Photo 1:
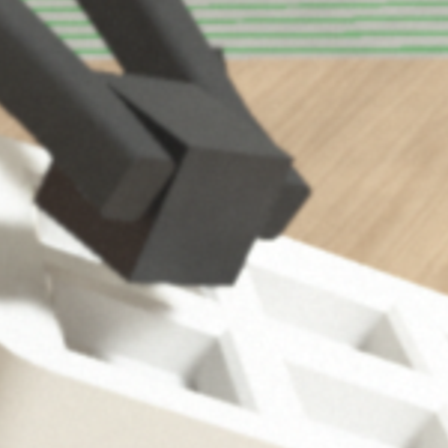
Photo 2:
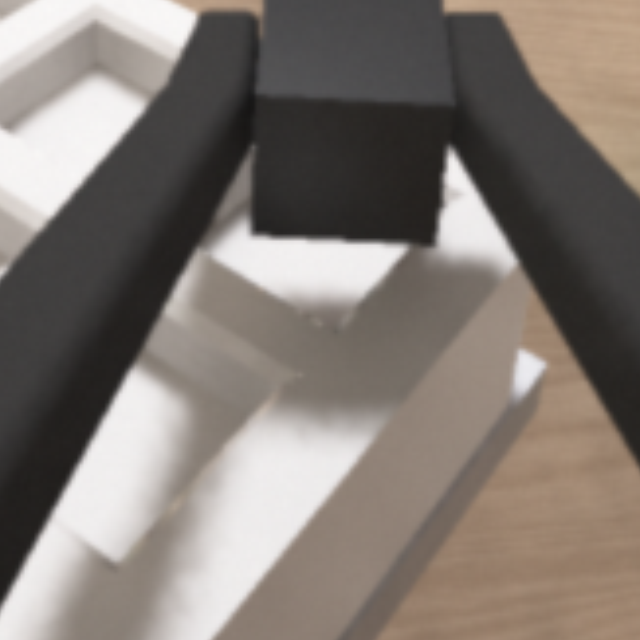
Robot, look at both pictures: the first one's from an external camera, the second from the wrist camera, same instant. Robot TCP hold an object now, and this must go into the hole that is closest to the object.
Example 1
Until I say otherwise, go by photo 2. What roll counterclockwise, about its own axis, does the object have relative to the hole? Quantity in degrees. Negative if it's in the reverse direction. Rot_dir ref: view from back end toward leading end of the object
34.8

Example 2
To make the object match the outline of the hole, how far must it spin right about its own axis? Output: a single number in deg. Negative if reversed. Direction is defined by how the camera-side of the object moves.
-34.8

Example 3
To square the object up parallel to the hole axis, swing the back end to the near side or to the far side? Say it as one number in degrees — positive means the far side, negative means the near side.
0.0

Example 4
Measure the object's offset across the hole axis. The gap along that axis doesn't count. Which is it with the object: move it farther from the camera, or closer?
Move it farther from the camera, 6.0 mm.

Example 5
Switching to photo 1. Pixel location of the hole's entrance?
(149, 336)

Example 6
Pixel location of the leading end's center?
(133, 246)

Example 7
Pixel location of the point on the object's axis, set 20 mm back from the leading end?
(190, 120)

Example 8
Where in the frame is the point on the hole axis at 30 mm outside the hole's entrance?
(235, 149)

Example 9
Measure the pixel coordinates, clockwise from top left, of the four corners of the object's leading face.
(31, 203), (139, 212), (234, 288), (128, 284)

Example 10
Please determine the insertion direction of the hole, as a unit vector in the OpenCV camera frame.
[-0.42, 0.83, 0.36]

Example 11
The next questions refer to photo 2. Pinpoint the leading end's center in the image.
(342, 177)

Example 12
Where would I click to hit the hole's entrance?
(308, 205)

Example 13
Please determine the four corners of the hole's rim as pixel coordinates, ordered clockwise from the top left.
(162, 217), (287, 110), (449, 195), (333, 320)

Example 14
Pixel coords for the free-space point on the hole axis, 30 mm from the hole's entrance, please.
(321, 18)

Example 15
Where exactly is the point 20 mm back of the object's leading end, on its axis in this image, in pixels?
(353, 45)

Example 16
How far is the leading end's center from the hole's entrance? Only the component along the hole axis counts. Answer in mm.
10.9 mm

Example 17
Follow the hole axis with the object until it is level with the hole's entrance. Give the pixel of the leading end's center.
(337, 242)

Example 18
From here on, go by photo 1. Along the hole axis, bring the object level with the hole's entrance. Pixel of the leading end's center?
(104, 312)

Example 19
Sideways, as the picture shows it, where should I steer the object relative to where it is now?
Further right

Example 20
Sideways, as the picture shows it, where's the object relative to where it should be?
Too far left
